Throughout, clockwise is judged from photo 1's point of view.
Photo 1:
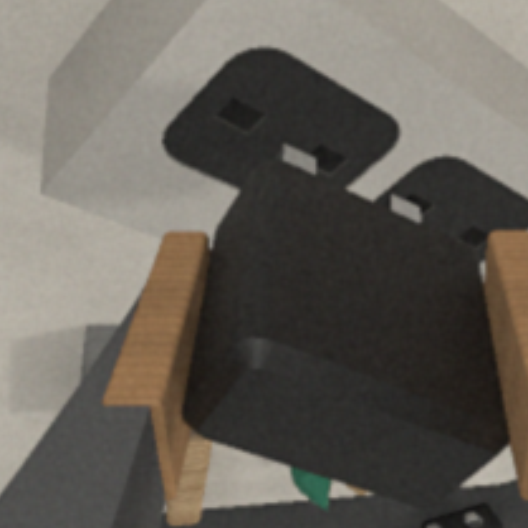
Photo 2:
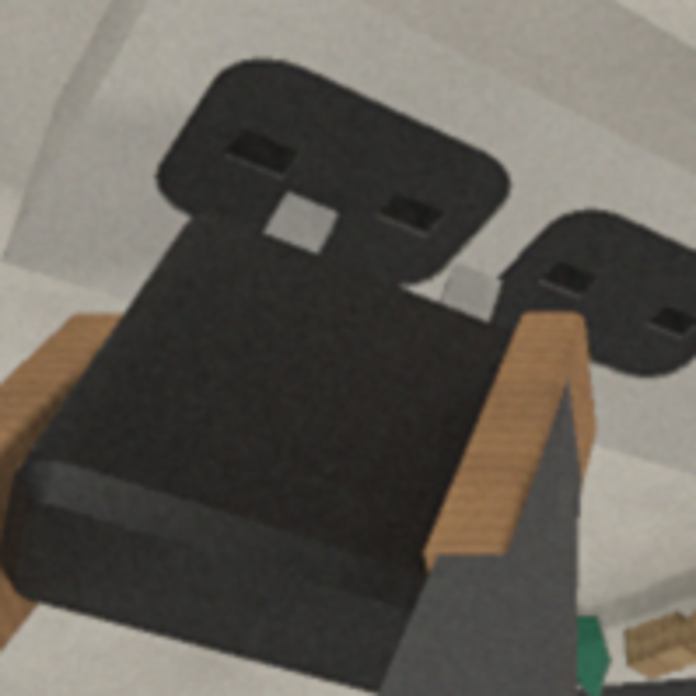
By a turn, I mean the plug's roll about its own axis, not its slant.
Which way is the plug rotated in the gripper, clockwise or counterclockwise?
clockwise

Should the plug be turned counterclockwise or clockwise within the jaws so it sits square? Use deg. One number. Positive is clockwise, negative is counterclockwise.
-31
